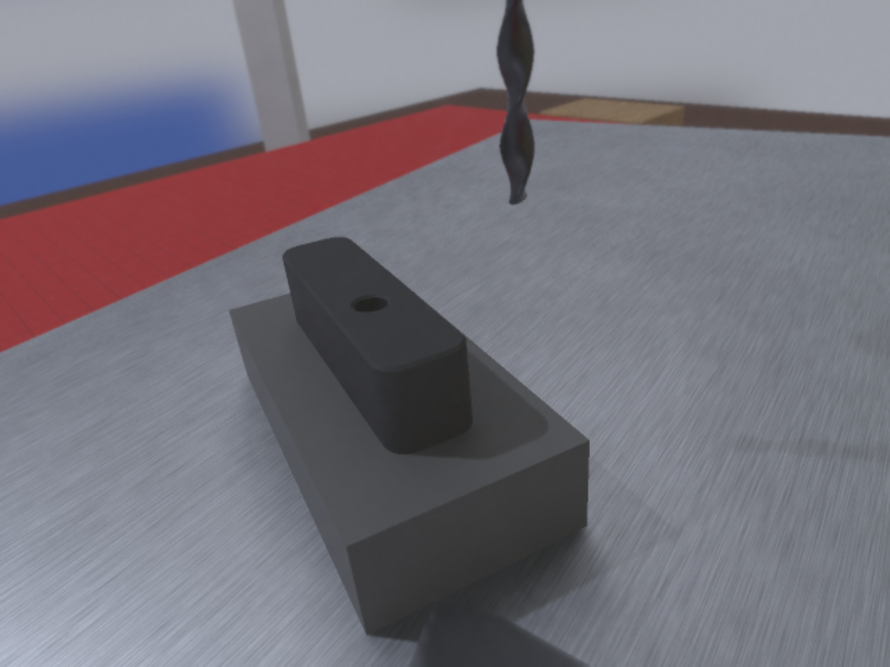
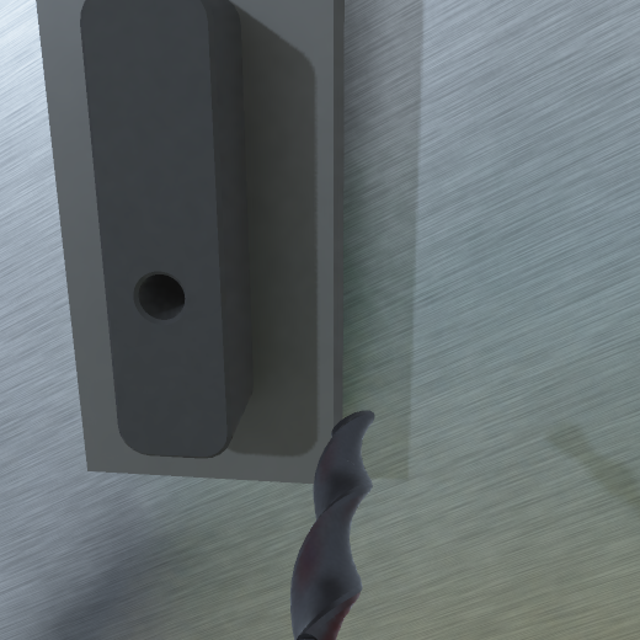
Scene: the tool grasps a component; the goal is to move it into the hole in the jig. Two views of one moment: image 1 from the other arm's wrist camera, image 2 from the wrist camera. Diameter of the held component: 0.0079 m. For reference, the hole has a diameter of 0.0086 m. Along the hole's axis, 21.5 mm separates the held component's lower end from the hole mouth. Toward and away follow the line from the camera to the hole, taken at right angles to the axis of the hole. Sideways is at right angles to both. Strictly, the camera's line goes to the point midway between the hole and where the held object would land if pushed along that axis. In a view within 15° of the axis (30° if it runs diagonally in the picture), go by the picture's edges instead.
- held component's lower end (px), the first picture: [517, 198]
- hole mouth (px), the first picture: [370, 302]
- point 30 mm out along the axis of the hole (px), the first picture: [351, 183]
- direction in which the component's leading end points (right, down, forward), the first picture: [0.08, 0.84, 0.54]
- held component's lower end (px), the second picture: [352, 425]
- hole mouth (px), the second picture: [160, 298]
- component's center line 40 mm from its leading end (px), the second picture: [321, 615]
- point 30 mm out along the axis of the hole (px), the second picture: [98, 361]
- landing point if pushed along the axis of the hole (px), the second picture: [360, 370]
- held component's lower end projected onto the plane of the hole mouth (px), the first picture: [520, 281]
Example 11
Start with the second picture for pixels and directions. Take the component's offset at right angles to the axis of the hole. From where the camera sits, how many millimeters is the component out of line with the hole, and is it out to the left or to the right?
37.5 mm, to the right
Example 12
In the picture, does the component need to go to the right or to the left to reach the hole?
It needs to go to the left.
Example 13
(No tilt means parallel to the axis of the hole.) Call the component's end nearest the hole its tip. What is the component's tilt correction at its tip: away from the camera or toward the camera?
The tip needs 3° away from the camera.
